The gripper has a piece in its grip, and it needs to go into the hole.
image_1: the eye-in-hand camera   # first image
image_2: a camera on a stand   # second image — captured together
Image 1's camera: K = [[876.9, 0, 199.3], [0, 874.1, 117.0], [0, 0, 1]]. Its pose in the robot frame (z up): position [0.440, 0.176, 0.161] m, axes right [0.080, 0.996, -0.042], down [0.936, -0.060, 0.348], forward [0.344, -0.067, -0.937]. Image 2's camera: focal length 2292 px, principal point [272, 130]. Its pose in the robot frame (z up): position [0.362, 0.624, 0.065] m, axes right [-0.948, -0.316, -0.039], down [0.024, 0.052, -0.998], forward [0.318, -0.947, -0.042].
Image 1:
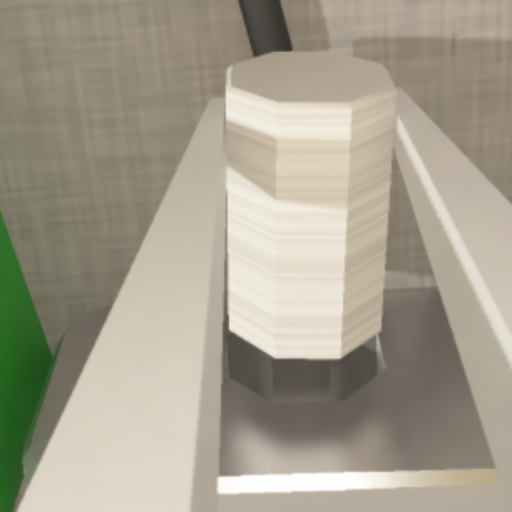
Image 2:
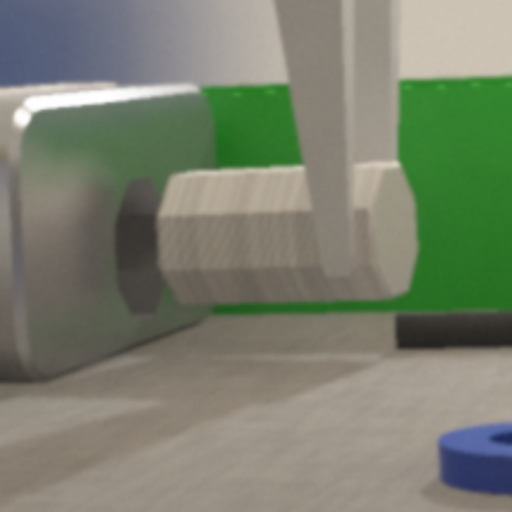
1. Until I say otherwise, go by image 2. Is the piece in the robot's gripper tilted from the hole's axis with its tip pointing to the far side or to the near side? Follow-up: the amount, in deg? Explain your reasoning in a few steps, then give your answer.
Tip at [183, 237]
30 mm back along its center line: [318, 232]
If it were straight, that would be at [321, 236]
The difference has a component of 2.7 px to the near side
At about 1.48 px/mm, that's 2.7 / 1.48 = 1.8 mm
Its rear end leans asin(1.8 / 30) = 3° that way, so its tip points to the far side
Answer: 3° to the far side

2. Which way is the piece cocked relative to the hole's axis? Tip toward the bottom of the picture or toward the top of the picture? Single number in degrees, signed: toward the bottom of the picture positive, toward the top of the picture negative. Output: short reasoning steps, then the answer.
Tip at [183, 237]
30 mm back along its center line: [318, 232]
If it were straight, that would be at [321, 236]
The difference has a component of 3.6 px toward the top of the picture
At about 4.93 px/mm, that's 3.6 / 4.93 = 0.7 mm
Its rear end leans asin(0.7 / 30) = 1° that way, so its tip points toward the bottom of the picture
Answer: 1

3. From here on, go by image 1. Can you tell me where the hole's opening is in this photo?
[302, 351]

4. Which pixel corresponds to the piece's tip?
[302, 315]

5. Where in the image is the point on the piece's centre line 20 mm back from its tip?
[305, 218]

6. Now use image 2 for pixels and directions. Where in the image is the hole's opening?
[142, 248]

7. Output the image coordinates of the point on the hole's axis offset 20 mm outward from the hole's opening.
[232, 247]

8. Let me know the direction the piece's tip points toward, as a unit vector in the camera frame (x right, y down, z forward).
[-0.93, 0.05, 0.37]

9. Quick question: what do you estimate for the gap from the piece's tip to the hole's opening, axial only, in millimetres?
9.3

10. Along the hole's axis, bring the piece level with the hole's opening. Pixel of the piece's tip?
[141, 238]

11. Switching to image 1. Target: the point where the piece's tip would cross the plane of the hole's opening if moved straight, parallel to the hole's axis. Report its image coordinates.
[304, 358]

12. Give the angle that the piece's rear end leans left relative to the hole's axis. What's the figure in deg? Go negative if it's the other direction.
-3

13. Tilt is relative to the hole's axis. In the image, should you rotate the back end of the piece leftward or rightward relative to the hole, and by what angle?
Leftward, 3°
